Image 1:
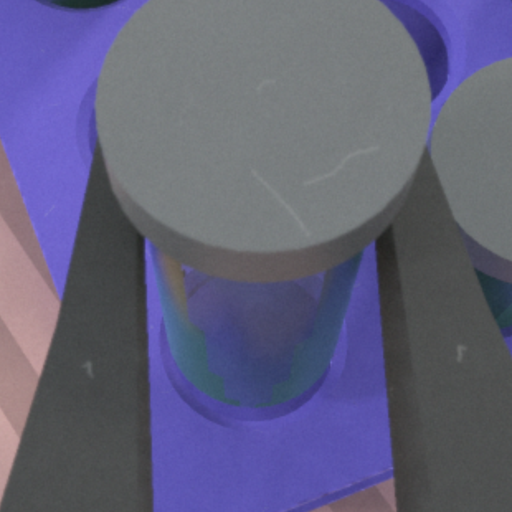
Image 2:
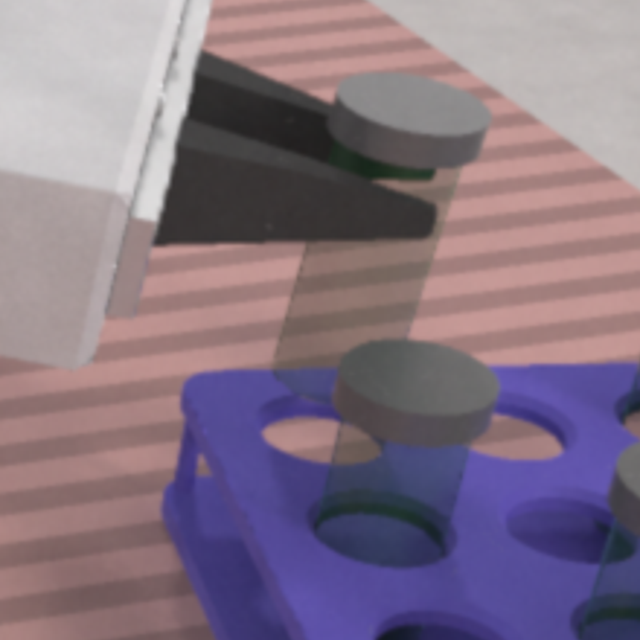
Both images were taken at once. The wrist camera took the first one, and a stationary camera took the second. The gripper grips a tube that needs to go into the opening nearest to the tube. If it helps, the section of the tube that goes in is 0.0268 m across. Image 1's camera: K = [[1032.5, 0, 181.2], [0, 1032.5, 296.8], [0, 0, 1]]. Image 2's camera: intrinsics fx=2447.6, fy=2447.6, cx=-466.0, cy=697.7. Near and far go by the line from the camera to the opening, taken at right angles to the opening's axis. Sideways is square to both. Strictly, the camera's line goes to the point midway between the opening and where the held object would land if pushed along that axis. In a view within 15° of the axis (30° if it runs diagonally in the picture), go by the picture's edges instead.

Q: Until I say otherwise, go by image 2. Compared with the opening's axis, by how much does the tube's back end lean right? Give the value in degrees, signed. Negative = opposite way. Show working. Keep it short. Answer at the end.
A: Bottom at (329, 380)
50 mm back along its center line: (391, 178)
If it were straight, that would be at (374, 177)
The difference has a component of 16.5 px right
At about 4.84 px/mm, that's 16.5 / 4.84 = 3.4 mm
Its back end leans asin(3.4 / 50) = 4° that way, so its bottom points left
So: 4

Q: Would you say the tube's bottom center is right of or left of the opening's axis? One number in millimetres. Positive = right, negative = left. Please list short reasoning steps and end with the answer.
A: Bottom at (329, 380), opening at (324, 427)
Gap along the axis ≈ 12.0 mm
Pushed straight in, it lands at (319, 425)
Its miss has a component of 5.4 px left
Scale that way ≈ 4.52 px/mm
Offset = 5.4 / 4.52 = 1.2 mm
So: -1.2

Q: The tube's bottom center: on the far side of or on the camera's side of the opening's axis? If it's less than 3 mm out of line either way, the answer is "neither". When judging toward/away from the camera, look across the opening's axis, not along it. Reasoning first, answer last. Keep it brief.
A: Image 2: bottom at (329, 380), opening at (324, 427)
Image 1: bottom at (252, 326), opening at (253, 338)
Let g be the gap along the axis, d the offset away from image 2's camera, and s the offset to the right in image 2
s ≈ -1.2 mm
In image 2 it looks 10.7 mm out along the axis: 0.87 g + 0.49 d = 10.7
In image 1 it looks -0.4 mm across the axis (right is positive): -0.99 d - 0.14 s = -0.4
Solving: g = 12.0 mm, d = 0.6 mm
So: neither

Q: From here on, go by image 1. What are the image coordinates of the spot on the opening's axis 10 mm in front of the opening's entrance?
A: (255, 322)

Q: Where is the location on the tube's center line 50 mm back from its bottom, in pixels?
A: (258, 180)

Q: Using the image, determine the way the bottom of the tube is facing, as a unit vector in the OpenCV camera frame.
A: [0.05, 0.35, 0.93]

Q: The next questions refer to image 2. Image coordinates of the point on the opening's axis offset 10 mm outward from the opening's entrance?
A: (333, 390)

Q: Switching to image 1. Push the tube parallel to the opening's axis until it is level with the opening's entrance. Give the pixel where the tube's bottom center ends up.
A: (249, 344)

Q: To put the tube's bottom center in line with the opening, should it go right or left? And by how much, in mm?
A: right, 0.6 mm

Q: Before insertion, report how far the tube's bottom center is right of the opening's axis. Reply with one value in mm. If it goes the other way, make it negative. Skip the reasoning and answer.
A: -0.6
